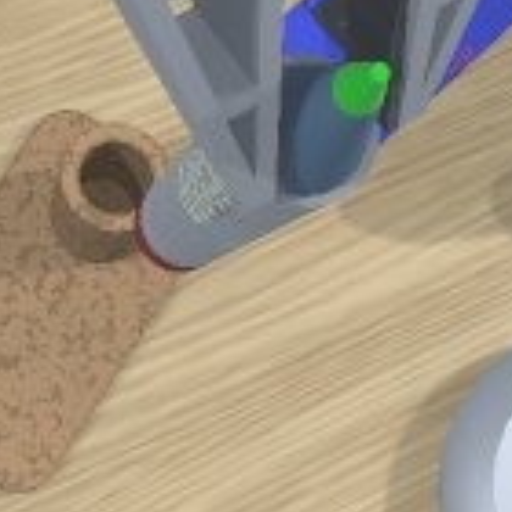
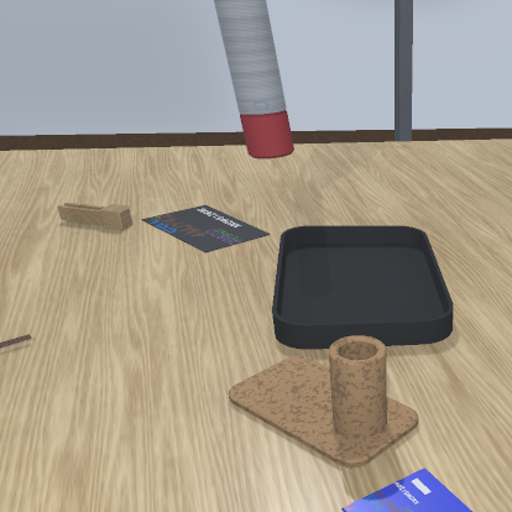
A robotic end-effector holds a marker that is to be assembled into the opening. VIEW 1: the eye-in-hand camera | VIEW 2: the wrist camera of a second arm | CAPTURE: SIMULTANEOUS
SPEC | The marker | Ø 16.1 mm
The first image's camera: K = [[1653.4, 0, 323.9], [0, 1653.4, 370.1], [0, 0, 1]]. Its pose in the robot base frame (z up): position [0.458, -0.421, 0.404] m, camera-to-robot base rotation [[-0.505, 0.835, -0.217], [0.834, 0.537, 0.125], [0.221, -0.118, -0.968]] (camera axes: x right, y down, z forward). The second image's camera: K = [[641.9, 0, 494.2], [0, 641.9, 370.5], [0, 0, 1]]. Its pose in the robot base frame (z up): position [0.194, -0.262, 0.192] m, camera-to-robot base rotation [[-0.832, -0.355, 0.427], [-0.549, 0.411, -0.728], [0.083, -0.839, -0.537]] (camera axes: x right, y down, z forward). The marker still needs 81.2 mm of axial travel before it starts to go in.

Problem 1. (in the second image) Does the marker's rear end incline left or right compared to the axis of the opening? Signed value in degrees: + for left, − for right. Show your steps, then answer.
Bottom at x=272, y=154
30 mm back along its center line: x=253, y=62
If it were straight, that would be at x=262, y=63
The difference has a component of 10.0 px left
At about 3.14 px/mm, that's 10.0 / 3.14 = 3.2 mm
Its rear end leans asin(3.2 / 30) = 6° that way, so its bottom points right
So: 6
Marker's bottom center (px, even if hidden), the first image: x=179, y=226
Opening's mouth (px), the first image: x=116, y=176
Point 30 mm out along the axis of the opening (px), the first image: x=131, y=142
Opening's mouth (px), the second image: x=357, y=349
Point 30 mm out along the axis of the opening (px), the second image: x=355, y=286
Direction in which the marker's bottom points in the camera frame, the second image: [0.03, 0.86, 0.52]
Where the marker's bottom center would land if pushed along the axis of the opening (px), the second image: x=291, y=347
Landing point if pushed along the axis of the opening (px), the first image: x=129, y=301
